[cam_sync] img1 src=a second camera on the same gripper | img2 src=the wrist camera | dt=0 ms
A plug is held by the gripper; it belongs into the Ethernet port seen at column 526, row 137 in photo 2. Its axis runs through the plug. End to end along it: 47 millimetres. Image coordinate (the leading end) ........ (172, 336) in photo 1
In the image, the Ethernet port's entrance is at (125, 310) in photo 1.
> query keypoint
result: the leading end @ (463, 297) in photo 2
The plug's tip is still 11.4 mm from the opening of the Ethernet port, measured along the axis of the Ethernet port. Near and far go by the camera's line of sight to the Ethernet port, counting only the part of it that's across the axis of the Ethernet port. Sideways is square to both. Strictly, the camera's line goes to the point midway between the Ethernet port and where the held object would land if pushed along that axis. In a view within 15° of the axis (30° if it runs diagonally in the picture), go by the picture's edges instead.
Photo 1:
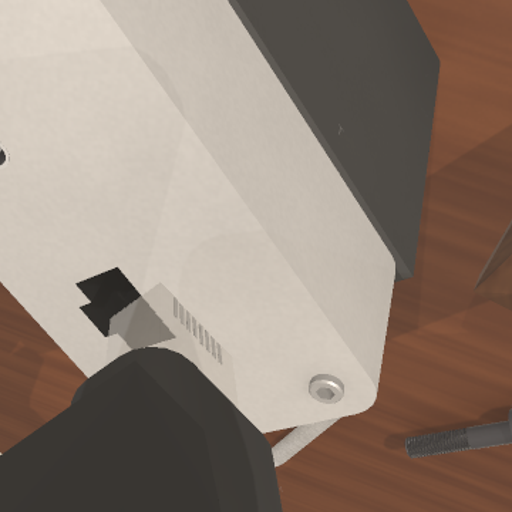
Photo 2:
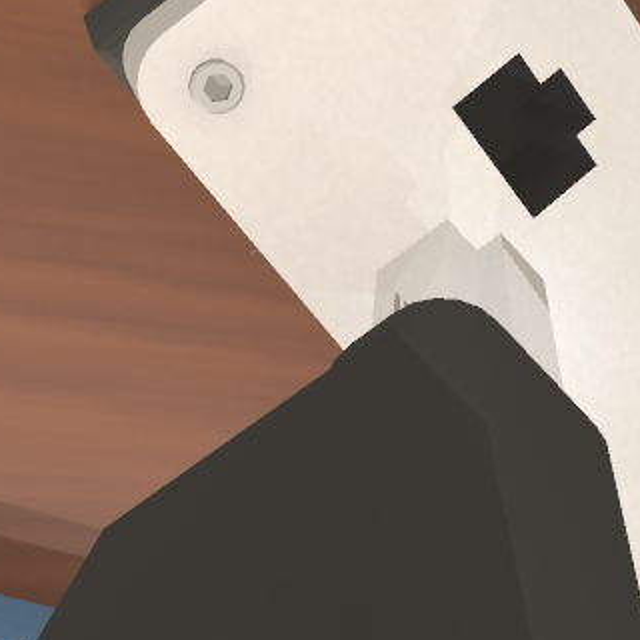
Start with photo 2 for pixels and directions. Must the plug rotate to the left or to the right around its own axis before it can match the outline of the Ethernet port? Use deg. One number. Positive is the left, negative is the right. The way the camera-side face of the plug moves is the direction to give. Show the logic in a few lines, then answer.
Across its leading end, its midline runs from (417, 330) to (510, 263)
Matched to the Ethernet port, that would run from (413, 326) to (513, 267)
So it's rolled about 5° to the left
Final answer: -5
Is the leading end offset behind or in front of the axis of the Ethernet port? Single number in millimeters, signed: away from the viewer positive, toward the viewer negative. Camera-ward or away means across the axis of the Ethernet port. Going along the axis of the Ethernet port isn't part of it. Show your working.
Photo 2: leading end at (463, 297), Ethernet port at (526, 137)
Photo 1: leading end at (172, 336), Ethernet port at (125, 310)
Let g be the gap along the axis, d the offset away from photo 2's camera, and s the offset downward in photo 2
s ≈ 13.3 mm
In photo 2 it looks 0.0 mm out along the axis: 0.4 g + 0.9 d - 0.16 s = 0.0
In photo 1 it looks 0.3 mm out along the axis: 0.75 g - 0.14 d - 0.65 s = 0.3
Solving: g = 11.4 mm, d = -2.7 mm
Final answer: -2.7
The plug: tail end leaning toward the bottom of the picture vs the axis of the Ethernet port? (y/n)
yes
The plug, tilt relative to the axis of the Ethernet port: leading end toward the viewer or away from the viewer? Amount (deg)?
away, 7 deg
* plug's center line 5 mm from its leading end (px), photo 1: (172, 364)
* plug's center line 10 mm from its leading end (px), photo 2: (466, 375)
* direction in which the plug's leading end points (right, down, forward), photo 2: [0.01, -0.42, 0.91]
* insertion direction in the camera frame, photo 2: [-0.29, -0.18, 0.94]
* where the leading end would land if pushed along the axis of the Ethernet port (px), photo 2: (418, 259)
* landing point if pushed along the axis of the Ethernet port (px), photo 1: (201, 266)
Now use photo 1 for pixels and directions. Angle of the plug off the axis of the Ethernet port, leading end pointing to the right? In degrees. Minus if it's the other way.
-12
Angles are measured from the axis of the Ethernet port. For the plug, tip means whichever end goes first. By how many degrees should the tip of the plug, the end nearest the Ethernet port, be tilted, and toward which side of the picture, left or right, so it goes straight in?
12° to the right
